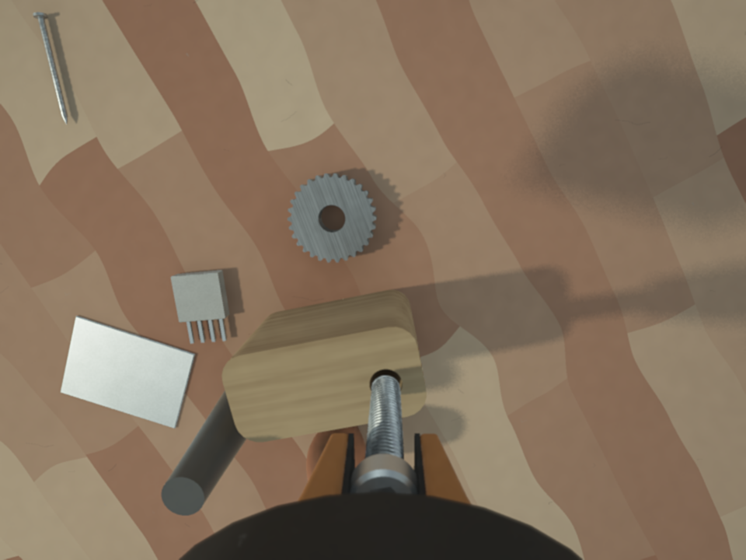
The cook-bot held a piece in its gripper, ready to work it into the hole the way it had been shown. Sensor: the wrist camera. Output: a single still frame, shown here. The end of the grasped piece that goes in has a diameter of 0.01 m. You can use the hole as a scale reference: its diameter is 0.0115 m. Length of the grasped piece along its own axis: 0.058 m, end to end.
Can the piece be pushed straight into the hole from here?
Yes. It's lined up and straight, so push it straight in.
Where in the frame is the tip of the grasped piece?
(385, 388)
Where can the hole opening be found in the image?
(385, 384)
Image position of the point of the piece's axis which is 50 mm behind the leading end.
(384, 481)
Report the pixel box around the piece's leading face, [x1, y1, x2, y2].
[371, 375, 399, 401]
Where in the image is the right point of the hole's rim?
(402, 384)
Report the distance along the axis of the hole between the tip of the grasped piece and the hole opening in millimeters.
4 mm
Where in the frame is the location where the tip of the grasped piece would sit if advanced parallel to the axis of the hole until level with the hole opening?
(385, 383)
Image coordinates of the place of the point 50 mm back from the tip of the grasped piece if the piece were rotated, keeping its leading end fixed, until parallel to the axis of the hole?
(384, 482)
